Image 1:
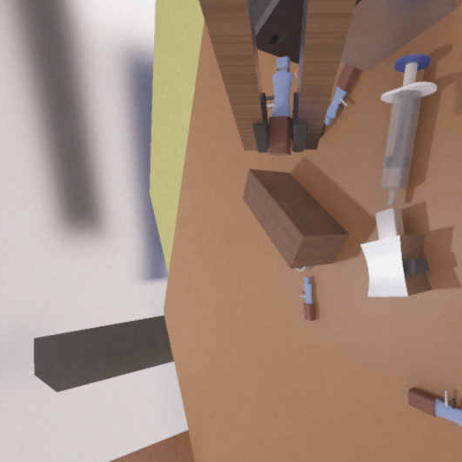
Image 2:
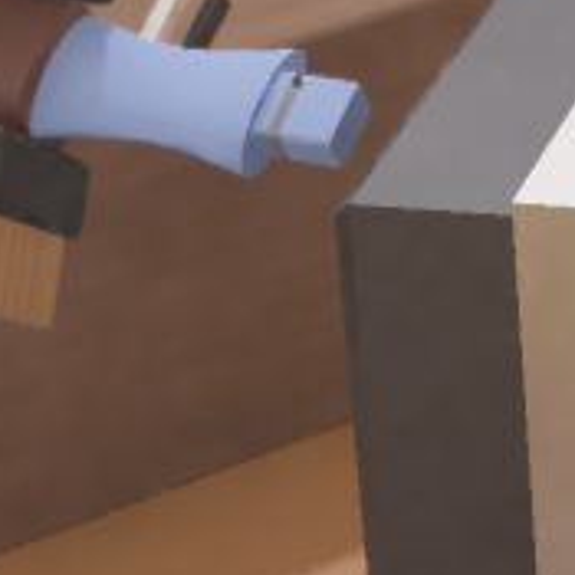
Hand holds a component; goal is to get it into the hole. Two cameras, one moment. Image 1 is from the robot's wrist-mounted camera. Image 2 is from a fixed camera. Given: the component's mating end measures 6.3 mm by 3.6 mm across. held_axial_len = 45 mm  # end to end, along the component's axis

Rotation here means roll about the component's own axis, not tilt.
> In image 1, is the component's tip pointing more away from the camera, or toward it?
Away
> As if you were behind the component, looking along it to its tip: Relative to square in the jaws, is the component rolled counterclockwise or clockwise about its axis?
Counterclockwise
